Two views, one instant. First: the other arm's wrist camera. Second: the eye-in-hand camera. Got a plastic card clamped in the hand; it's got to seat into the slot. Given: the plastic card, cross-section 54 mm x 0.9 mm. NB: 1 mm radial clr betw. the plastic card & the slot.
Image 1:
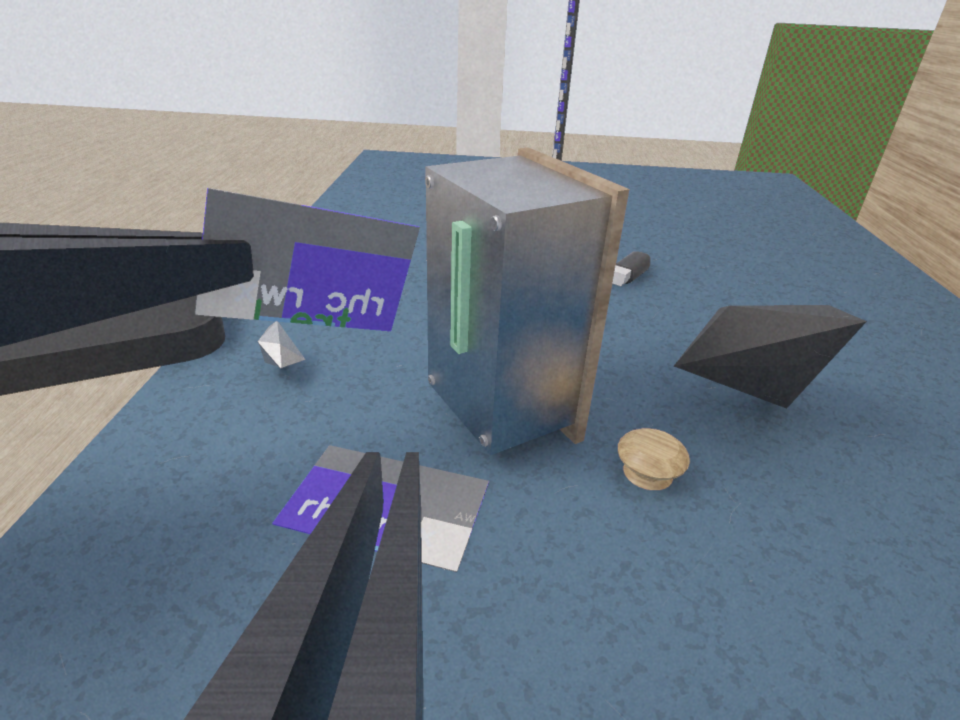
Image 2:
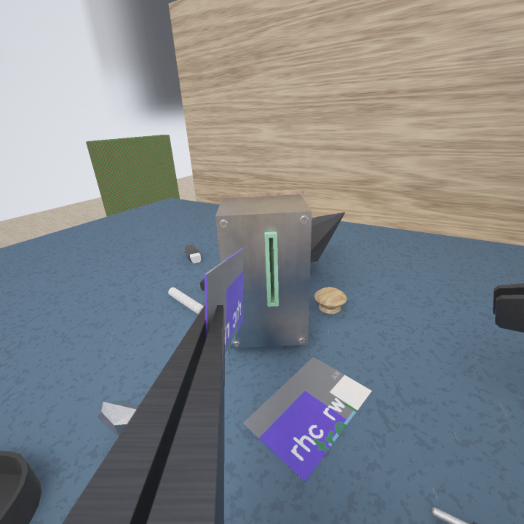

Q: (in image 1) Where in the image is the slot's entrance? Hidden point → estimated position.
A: (455, 291)
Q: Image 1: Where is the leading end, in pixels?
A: (404, 281)
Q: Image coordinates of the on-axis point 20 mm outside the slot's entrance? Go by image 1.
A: (415, 300)
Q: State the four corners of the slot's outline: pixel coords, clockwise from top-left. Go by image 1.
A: (455, 230), (458, 233), (456, 346), (453, 343)
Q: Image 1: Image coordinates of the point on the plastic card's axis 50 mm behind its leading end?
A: (294, 266)
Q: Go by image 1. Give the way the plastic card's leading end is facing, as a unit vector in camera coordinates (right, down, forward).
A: [0.87, 0.06, 0.48]
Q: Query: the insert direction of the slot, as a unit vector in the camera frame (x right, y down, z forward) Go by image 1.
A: [0.86, -0.25, 0.44]
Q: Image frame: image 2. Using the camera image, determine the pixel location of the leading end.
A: (242, 285)
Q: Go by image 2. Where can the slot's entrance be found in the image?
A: (272, 272)
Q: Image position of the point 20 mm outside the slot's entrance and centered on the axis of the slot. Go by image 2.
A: (273, 286)
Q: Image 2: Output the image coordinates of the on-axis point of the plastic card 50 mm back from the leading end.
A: (226, 308)
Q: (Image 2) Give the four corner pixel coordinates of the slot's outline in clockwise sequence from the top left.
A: (269, 238), (273, 237), (275, 303), (271, 303)
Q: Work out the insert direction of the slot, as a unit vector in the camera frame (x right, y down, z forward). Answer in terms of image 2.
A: [-0.02, -0.43, 0.90]
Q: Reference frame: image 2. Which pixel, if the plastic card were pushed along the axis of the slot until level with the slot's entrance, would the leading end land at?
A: (242, 275)
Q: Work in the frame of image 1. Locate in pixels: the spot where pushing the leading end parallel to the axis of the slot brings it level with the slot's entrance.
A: (433, 275)
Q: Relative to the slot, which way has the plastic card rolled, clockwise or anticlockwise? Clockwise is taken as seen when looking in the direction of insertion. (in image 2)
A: Clockwise
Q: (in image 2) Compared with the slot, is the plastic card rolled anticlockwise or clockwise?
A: Clockwise
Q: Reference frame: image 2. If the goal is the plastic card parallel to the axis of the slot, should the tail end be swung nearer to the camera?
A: No
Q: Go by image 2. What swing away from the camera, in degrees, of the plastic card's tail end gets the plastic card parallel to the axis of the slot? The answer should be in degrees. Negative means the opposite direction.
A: 16
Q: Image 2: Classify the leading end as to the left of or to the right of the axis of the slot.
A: Left
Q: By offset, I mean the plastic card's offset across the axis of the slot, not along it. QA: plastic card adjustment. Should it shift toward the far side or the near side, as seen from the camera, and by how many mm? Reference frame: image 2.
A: Near side, 1.9 mm
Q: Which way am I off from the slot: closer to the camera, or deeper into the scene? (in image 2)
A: Deeper into the scene.
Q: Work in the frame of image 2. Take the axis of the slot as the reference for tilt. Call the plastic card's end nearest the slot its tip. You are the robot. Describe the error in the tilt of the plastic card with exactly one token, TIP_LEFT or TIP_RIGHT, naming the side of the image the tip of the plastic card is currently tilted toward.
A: TIP_RIGHT
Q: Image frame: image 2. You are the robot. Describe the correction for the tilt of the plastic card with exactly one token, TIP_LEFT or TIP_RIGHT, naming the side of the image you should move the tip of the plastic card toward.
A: TIP_LEFT
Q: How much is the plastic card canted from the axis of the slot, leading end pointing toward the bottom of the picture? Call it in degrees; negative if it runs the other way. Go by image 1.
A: 18
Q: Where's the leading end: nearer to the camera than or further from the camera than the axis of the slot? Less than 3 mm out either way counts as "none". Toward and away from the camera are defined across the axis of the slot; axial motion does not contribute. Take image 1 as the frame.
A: Further
